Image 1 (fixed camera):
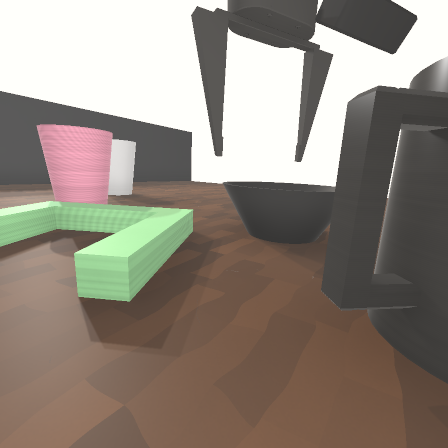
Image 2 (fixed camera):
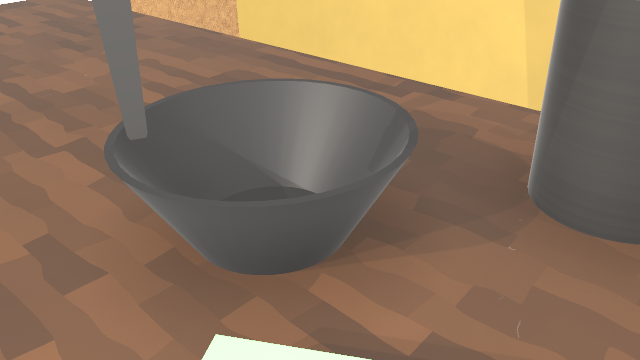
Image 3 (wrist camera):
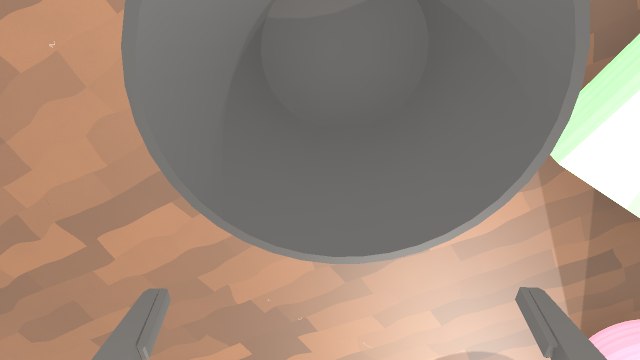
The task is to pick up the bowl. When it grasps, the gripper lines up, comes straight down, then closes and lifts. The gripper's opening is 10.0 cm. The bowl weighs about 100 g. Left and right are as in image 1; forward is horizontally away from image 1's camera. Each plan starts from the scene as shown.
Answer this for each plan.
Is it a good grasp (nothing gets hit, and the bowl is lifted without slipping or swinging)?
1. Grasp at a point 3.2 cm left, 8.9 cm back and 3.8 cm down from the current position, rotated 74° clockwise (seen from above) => No
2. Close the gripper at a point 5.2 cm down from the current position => No
